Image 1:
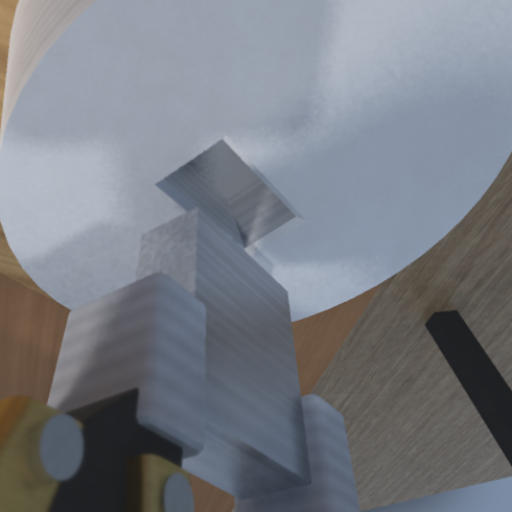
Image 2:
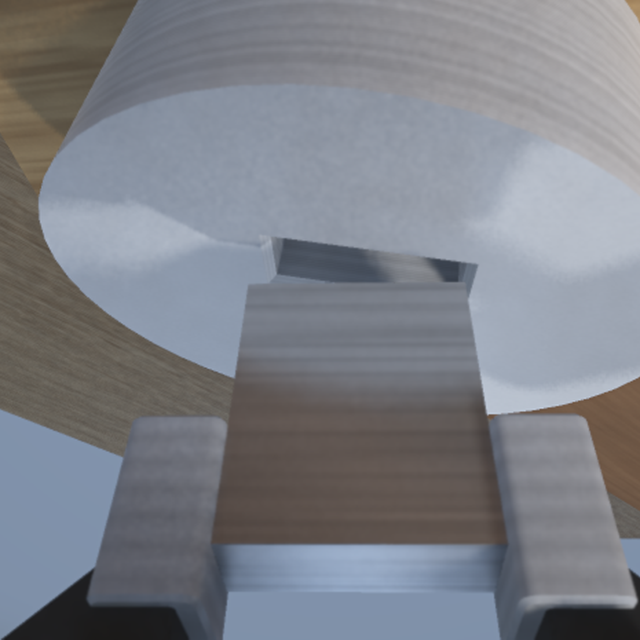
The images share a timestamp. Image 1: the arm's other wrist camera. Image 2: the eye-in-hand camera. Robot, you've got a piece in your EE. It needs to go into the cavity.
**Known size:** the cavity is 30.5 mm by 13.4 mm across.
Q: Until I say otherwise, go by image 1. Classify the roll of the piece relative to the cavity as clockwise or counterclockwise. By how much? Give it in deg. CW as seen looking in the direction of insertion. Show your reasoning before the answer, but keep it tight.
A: Across its leading end, its midline runs from (191, 275) to (246, 251)
Matched to the cavity, that would run from (191, 274) to (246, 252)
So it's rolled about 2° counterclockwise
Answer: counterclockwise, 2°
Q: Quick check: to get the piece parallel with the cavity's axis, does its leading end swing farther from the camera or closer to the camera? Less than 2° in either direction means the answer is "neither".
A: closer
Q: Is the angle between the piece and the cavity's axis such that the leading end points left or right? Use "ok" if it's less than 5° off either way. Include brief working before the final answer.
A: Leading end at (218, 264)
30 mm back along its center line: (219, 440)
If it were straight, that would be at (271, 434)
The difference has a component of 50.7 px left
At about 7.06 px/mm, that's 50.7 / 7.06 = 7.2 mm
Its back end leans asin(7.2 / 30) = 14° that way, so its leading end points right
Answer: right
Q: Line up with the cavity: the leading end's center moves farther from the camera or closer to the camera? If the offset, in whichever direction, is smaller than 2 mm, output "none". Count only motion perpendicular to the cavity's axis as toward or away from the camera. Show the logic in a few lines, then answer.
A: Image 1: leading end at (218, 264), cavity at (236, 204)
Image 2: leading end at (356, 310), cavity at (365, 275)
Let g be the gap along the axis, d the offset away from image 1's camera, and s the offset to the right in image 1
s ≈ -7.2 mm
In image 1 it looks 9.0 mm out along the axis: 0.77 g + 0.64 d + 0.03 s = 9.0
In image 2 it looks -0.5 mm across the axis (right is positive): -0.96 d - 0.29 s = -0.5
Solving: g = 9.7 mm, d = 2.7 mm
Answer: closer
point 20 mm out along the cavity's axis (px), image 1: (270, 290)
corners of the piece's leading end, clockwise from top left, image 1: (141, 234), (197, 206), (287, 291), (235, 311)
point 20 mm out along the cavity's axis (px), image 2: (346, 403)
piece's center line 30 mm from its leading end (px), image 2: (359, 544)
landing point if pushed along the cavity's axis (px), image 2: (365, 250)
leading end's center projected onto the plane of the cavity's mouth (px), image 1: (206, 224)
